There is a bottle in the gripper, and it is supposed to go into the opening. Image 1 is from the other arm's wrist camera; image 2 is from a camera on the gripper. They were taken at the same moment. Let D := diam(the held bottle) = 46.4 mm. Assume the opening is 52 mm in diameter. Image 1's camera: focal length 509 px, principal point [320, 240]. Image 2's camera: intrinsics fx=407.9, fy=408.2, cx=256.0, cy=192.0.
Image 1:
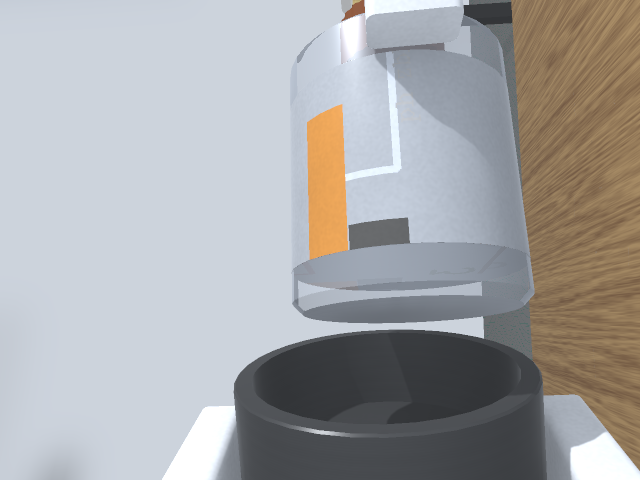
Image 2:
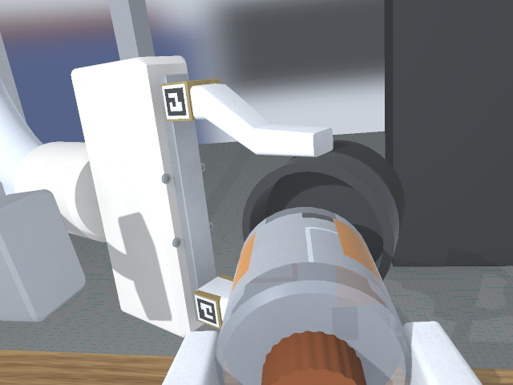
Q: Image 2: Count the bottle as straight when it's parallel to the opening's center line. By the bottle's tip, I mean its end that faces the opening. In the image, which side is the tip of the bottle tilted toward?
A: Left
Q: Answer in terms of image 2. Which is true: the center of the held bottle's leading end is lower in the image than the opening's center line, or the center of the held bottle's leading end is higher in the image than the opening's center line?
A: Lower
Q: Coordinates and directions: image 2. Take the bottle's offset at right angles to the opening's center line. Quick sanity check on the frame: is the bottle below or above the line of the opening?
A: Below
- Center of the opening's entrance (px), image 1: [382, 367]
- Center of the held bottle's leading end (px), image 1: [409, 312]
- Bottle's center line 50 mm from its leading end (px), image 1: [394, 87]
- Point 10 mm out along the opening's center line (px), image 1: [378, 318]
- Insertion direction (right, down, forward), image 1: [0.07, 0.99, 0.07]
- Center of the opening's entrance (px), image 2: [311, 238]
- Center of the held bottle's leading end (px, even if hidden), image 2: [304, 266]
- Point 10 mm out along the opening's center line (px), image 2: [303, 249]
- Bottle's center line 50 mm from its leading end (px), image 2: [311, 362]
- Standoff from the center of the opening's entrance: 11 mm
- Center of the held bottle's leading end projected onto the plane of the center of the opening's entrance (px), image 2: [312, 253]
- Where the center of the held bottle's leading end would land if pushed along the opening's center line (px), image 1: [413, 366]
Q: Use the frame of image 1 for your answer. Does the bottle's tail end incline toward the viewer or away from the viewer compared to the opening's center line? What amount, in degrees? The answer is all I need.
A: Away, 20°
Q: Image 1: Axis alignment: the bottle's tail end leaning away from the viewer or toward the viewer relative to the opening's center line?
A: Away
